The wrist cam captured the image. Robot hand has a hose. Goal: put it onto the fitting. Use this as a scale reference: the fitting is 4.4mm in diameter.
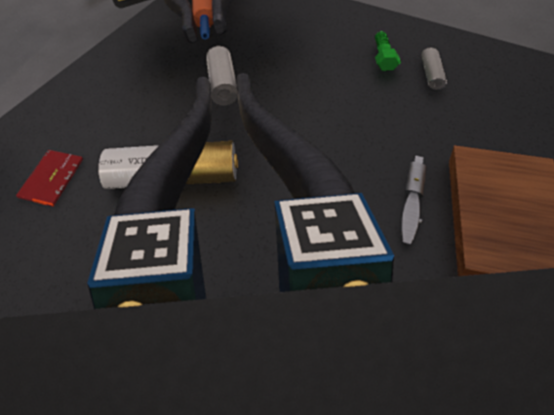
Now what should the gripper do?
Swing the hose's rear end 3° nearer to the camera, pivoting on its leading end. Move the hose 5.0 mm to the left and 1.3 mm further from the camera. Then slide it straight on.
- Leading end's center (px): (218, 56)
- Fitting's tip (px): (205, 35)
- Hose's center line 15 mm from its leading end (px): (221, 76)
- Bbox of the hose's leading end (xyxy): [206, 45, 230, 66]
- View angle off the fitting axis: 26°
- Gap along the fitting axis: 22.6 mm
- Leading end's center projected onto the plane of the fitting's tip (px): (215, 32)
